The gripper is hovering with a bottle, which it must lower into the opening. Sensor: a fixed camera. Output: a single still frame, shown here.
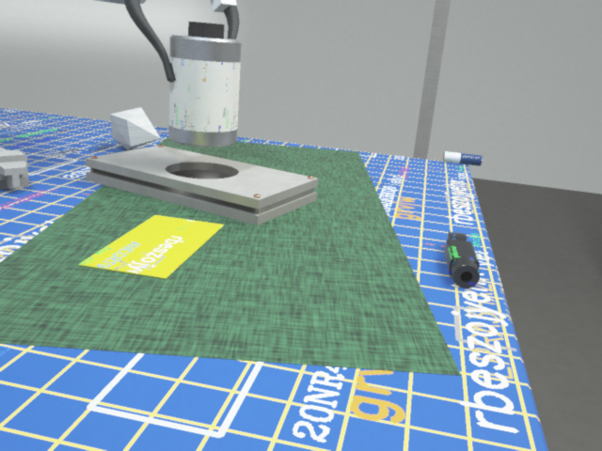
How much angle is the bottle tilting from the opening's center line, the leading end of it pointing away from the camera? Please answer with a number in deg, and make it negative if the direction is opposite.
0.0
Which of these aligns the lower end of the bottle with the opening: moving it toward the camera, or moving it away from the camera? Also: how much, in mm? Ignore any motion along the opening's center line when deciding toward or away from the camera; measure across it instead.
Unclear from this view: probably between 15 mm toward and 2 mm away. I'd look again from closer, or from another side.
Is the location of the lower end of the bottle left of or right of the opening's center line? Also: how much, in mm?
0 mm
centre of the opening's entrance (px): x=202, y=170
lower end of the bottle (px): x=203, y=140
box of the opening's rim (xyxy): [165, 162, 238, 179]
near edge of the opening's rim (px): x=202, y=179
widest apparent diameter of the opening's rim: 74 px
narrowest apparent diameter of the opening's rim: 17 px
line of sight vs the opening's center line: 76.6°
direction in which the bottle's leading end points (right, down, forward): [-0.08, 0.95, 0.31]
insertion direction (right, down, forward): [-0.08, 0.95, 0.31]
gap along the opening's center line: 27 mm
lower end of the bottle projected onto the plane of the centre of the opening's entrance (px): x=202, y=170
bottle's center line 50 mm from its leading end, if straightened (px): x=204, y=85
